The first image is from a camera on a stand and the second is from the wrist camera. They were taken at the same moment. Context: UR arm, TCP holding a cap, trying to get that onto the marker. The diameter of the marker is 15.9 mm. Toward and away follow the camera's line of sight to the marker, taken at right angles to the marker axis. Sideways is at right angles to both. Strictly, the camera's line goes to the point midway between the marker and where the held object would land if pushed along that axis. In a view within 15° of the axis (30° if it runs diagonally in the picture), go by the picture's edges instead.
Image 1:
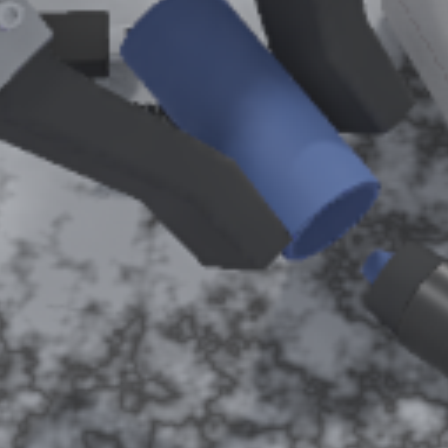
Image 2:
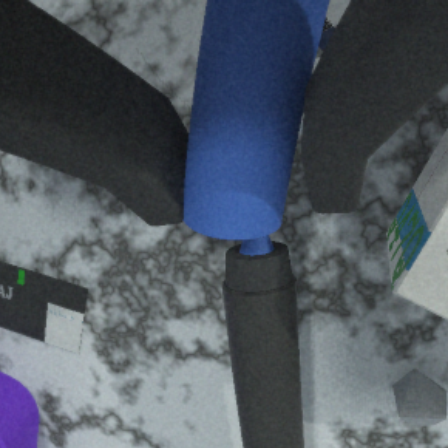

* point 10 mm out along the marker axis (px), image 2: (253, 187)
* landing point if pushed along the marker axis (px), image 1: (359, 240)

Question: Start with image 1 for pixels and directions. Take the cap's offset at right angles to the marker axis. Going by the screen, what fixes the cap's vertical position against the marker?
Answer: Bring it lower

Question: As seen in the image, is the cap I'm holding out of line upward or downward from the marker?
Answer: upward

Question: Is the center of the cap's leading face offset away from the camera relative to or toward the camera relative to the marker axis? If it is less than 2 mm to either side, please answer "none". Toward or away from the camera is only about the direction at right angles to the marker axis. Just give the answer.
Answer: toward
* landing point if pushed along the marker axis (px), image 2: (234, 243)
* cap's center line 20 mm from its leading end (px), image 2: (244, 126)
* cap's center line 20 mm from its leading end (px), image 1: (262, 135)
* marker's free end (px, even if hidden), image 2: (255, 229)
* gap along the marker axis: 5.7 mm
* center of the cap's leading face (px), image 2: (232, 217)

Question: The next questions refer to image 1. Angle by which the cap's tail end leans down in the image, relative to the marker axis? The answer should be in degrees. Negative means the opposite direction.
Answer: -15.1

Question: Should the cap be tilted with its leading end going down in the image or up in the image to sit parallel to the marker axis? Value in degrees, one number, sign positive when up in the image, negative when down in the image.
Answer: 15.1
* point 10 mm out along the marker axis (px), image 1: (326, 230)
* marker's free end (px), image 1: (371, 261)
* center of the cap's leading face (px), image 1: (333, 222)

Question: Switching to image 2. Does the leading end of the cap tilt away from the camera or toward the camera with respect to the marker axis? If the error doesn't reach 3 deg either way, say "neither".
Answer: away
